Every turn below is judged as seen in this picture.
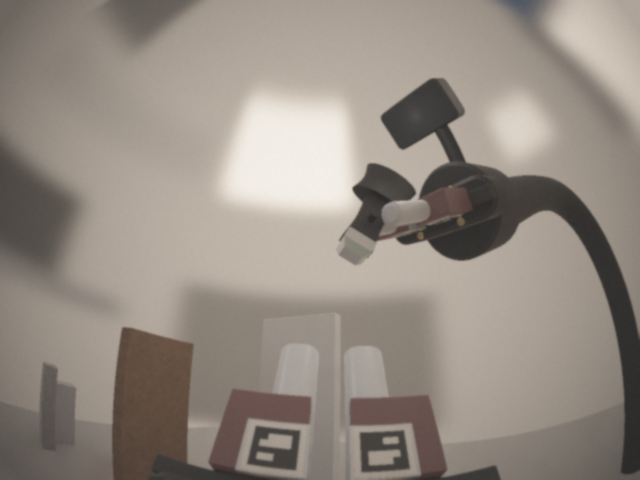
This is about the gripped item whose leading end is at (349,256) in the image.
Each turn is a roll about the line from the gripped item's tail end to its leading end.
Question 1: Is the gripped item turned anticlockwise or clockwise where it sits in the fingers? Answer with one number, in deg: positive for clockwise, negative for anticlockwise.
-19

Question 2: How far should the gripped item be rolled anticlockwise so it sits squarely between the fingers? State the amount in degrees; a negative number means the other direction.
-19
